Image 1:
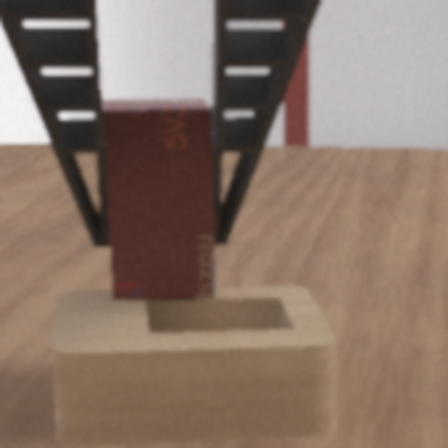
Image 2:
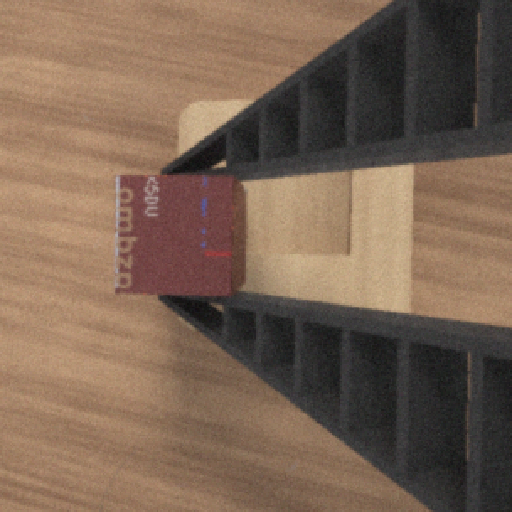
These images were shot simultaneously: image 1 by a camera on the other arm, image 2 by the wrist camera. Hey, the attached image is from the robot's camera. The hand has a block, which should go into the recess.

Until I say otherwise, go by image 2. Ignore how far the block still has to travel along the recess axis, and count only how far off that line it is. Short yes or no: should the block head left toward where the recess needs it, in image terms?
No
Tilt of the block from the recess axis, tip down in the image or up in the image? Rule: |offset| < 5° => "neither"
neither
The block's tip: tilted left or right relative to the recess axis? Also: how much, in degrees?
0°
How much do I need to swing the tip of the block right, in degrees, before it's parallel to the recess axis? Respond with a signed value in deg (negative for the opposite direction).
0
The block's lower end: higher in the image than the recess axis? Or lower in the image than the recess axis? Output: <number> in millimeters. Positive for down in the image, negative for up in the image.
9.2
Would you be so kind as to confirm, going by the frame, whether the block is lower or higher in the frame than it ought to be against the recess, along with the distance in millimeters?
Lower, 9.2 mm
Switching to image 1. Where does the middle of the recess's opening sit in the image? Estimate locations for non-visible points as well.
x=217, y=314
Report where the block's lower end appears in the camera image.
x=163, y=288
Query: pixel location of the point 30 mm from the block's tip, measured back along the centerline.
x=156, y=135
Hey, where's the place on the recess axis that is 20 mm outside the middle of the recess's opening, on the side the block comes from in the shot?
x=214, y=208
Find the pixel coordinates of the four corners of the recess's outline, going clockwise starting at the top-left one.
x=145, y=301, x=279, y=297, x=295, y=329, x=149, y=333
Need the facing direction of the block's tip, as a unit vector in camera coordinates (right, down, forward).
[-0.01, 0.94, 0.33]
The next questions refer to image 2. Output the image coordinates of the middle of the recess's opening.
x=288, y=192
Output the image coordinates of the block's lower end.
x=200, y=235
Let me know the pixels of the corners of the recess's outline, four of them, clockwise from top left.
x=227, y=130, x=353, y=129, x=350, y=255, x=225, y=253
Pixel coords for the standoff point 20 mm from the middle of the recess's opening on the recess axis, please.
x=288, y=185
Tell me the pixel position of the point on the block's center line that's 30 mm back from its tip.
x=178, y=235
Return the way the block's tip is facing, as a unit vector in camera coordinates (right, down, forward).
[0.15, -0.03, 0.99]
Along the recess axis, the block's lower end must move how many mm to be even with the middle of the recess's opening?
1.2 mm
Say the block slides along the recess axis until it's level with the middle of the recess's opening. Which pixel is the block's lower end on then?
x=200, y=235
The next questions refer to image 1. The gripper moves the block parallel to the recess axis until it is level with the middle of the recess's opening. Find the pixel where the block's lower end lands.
x=163, y=294
